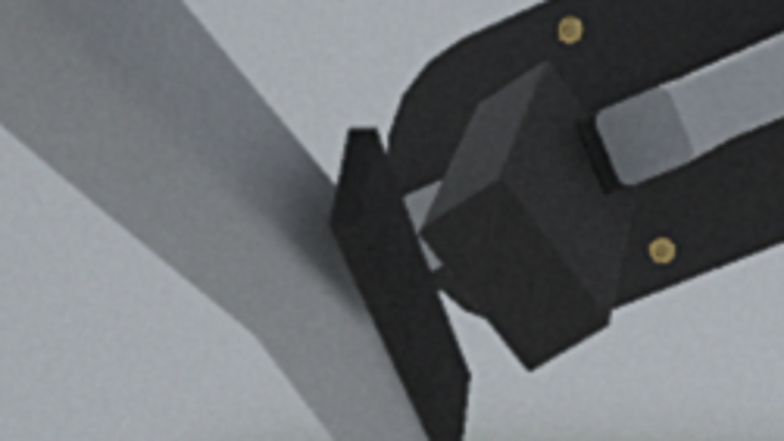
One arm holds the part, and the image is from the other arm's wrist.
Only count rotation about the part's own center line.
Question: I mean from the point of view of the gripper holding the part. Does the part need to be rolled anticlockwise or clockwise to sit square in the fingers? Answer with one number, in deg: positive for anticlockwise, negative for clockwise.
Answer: +9
